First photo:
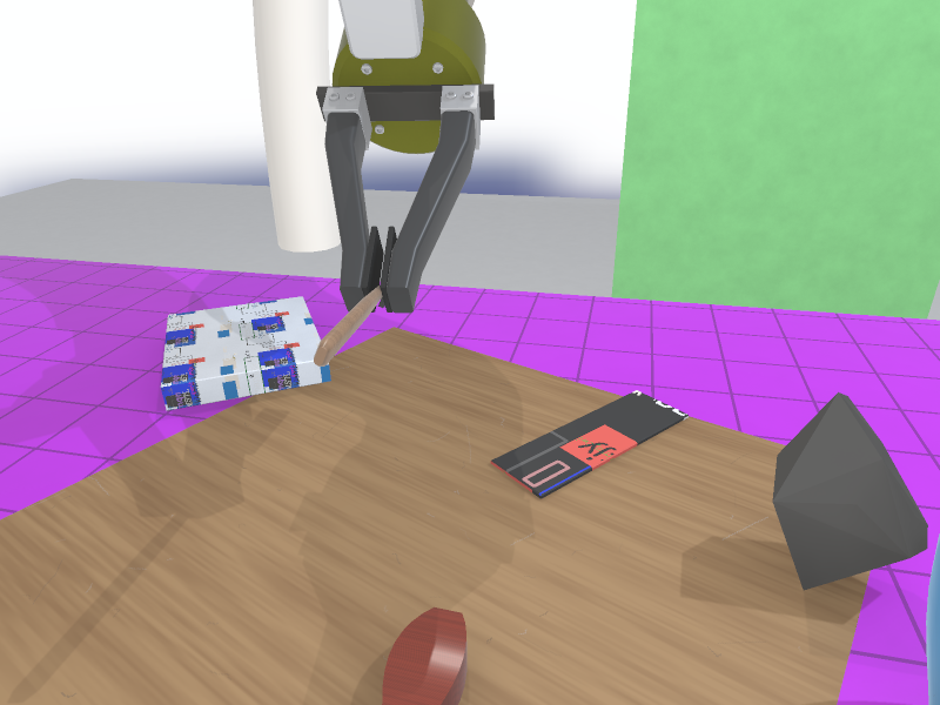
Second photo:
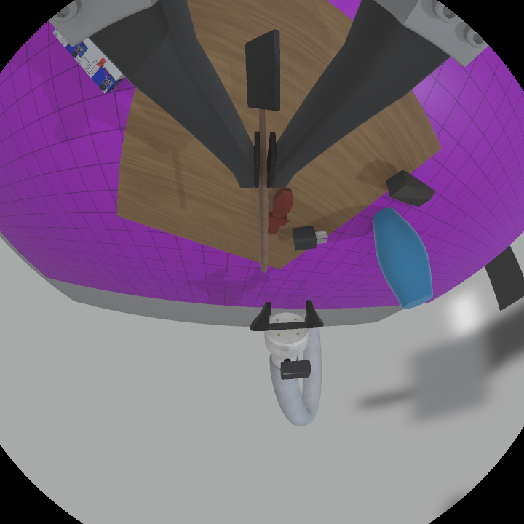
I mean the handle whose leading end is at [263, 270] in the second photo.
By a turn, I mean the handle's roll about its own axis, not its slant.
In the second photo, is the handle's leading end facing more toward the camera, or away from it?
Away

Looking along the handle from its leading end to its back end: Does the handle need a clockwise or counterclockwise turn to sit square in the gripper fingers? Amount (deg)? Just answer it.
Counterclockwise, 25.1 deg

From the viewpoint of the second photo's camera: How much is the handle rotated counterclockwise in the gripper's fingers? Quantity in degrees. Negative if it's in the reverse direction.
+25.1

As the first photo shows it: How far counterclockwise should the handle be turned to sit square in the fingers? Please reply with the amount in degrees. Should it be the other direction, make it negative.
+25.1

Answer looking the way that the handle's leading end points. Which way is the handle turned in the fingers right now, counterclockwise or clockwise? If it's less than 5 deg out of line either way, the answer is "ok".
Counterclockwise
